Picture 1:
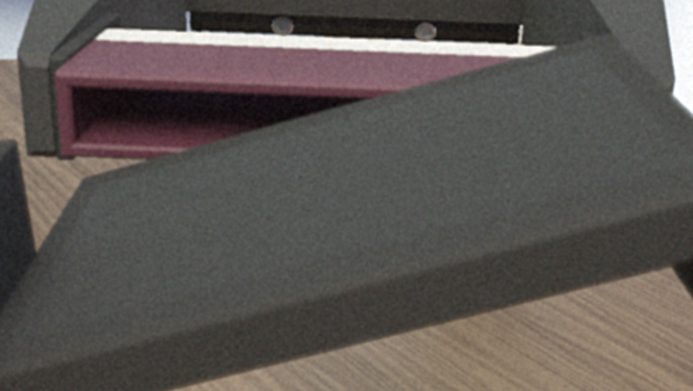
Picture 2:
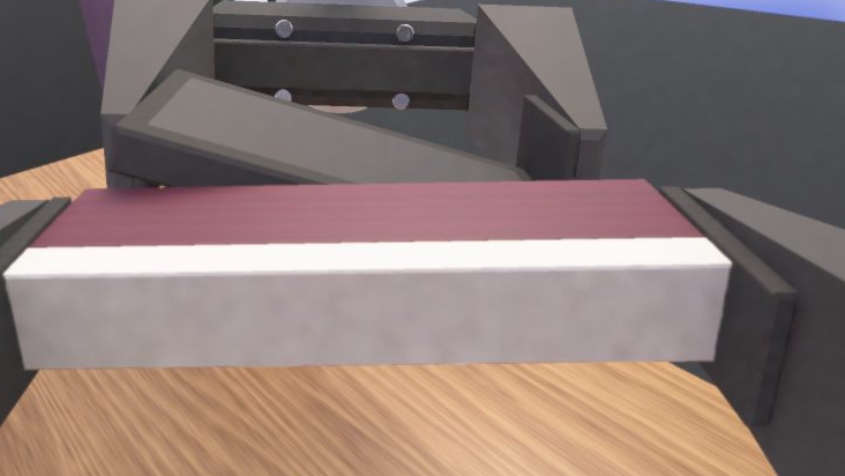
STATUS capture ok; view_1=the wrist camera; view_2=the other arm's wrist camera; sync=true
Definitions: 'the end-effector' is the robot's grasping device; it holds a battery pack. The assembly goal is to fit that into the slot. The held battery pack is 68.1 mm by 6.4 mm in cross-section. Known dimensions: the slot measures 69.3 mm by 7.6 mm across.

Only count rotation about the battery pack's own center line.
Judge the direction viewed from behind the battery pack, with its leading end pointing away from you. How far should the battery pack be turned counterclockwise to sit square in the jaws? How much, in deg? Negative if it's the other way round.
-14.5
